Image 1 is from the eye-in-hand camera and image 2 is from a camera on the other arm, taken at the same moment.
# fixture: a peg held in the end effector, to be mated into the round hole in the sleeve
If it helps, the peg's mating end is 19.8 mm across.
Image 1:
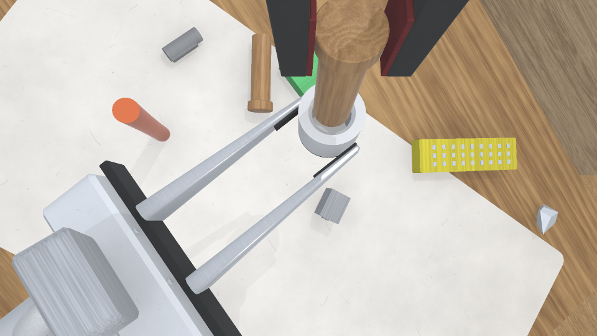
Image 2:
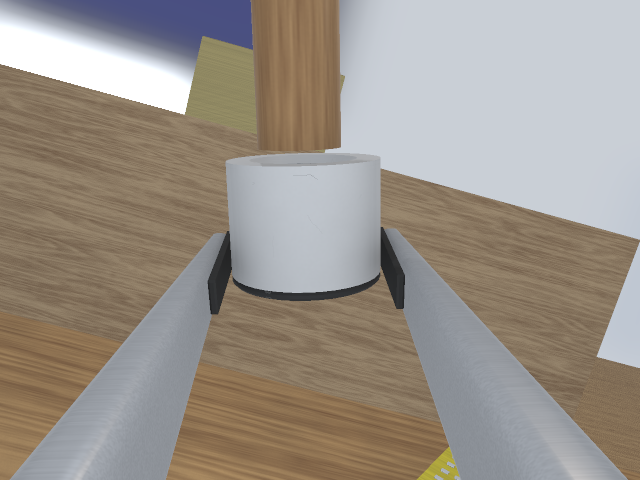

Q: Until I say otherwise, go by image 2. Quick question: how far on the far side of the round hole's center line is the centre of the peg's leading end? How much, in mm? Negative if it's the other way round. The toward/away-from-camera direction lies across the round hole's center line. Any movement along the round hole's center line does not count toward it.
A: 0

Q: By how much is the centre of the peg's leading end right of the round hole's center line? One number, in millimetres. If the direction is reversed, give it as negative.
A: -1

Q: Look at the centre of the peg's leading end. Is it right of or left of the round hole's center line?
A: left
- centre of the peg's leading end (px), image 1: (331,109)
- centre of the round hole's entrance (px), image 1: (332,112)
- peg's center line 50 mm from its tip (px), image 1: (342,63)
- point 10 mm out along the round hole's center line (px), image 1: (333,105)
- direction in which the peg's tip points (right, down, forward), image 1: [0.00, 0.21, 0.98]
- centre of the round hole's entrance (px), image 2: (303,158)
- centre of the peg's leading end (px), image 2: (299,147)
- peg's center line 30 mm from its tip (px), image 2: (295,13)
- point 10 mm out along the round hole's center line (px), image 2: (302,115)
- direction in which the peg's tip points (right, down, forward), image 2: [0.02, 0.97, 0.22]
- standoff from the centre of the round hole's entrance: 3 mm
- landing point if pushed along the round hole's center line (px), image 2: (299,158)
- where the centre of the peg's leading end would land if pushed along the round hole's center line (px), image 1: (331,111)
